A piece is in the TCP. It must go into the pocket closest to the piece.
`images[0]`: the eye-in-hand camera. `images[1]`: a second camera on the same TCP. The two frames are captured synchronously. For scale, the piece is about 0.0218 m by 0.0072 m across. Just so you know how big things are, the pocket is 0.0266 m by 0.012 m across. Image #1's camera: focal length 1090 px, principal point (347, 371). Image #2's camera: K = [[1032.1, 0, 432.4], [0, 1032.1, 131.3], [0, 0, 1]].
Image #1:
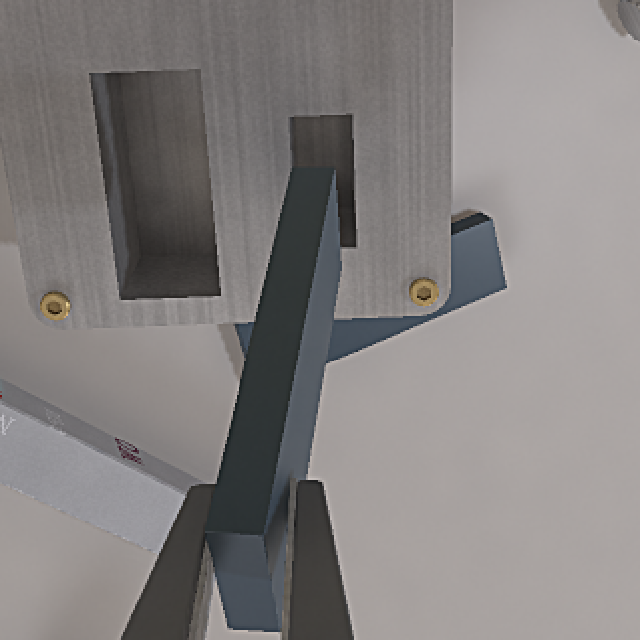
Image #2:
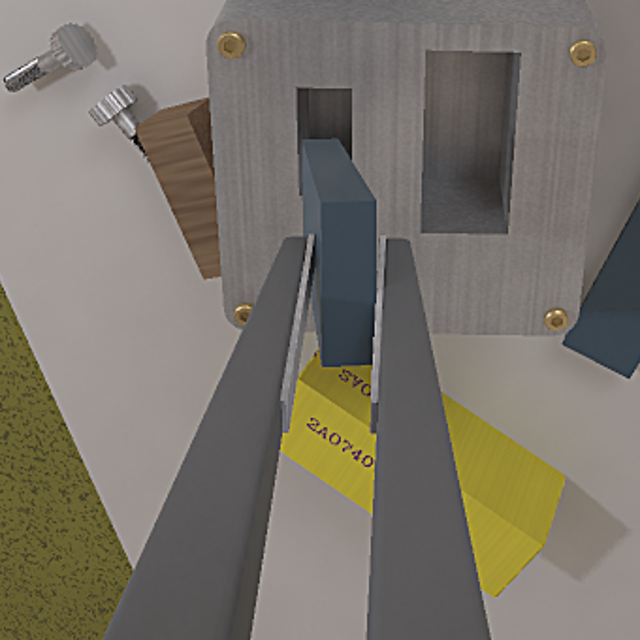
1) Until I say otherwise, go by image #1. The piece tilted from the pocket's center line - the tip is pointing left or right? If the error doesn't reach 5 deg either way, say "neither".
Right

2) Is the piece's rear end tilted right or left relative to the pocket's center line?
Left

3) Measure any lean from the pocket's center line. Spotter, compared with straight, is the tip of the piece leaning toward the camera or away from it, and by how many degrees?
Toward the camera, 20°

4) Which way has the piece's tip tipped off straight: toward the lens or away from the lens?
Toward the lens, by 20°.

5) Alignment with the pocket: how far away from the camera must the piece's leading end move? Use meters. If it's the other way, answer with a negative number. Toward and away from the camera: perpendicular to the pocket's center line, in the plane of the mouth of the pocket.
0.0000
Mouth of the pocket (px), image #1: (323, 183)
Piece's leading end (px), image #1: (318, 218)
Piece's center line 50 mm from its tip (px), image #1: (275, 431)
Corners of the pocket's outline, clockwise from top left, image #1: (288, 116), (352, 113), (356, 247), (296, 249)
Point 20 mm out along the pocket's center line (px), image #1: (323, 214)
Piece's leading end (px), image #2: (320, 192)
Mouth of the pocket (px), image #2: (324, 143)
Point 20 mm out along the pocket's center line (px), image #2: (317, 186)
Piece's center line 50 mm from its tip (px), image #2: (336, 243)
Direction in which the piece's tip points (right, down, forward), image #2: [-0.16, -0.10, 0.98]
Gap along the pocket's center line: 0.0225 m
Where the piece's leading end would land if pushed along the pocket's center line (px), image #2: (328, 143)
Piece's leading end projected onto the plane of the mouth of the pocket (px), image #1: (318, 183)

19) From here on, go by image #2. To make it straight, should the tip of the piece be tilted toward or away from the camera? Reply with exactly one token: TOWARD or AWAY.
TOWARD
